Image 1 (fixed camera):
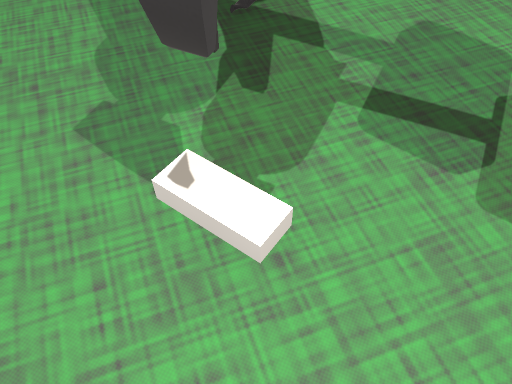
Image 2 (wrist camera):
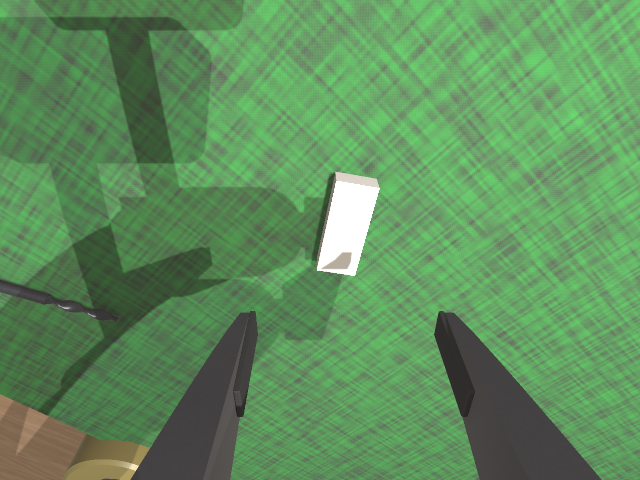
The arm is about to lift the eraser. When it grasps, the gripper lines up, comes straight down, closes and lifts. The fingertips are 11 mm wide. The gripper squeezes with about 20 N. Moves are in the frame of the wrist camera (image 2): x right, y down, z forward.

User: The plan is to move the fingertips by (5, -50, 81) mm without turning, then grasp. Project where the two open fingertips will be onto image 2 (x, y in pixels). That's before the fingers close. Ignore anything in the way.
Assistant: (288, 203) and (404, 203)

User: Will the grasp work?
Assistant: Yes.

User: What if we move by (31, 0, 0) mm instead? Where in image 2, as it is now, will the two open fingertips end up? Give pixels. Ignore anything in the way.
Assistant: (343, 322) and (522, 322)

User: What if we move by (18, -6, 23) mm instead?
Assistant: (310, 296) and (465, 296)

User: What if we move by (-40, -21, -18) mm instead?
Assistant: (120, 267) and (325, 267)

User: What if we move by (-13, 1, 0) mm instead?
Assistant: (221, 325) and (400, 325)

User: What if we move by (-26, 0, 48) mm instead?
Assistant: (216, 302) and (352, 302)

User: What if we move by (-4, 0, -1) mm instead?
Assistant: (244, 323) and (424, 323)
